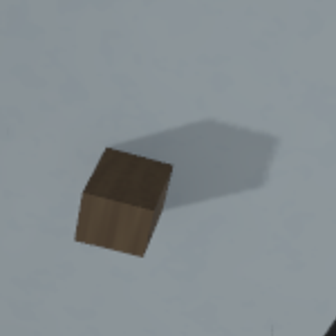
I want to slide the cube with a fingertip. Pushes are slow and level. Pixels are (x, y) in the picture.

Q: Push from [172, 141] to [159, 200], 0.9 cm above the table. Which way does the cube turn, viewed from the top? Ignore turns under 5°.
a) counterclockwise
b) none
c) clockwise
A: c

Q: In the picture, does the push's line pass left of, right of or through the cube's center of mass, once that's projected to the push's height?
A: Right of it

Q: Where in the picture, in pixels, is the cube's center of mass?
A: [124, 202]

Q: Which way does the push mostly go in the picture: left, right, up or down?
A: down
